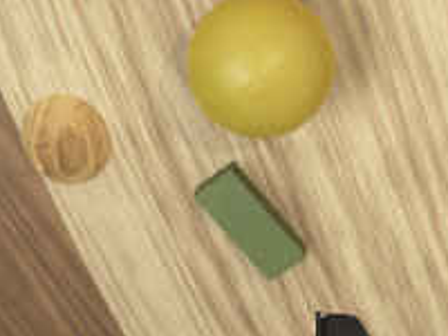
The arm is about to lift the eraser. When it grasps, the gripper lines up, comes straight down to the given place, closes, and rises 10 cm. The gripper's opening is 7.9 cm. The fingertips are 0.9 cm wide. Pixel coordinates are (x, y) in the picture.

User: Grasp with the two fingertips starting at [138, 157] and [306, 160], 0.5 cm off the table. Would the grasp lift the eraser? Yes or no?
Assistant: No
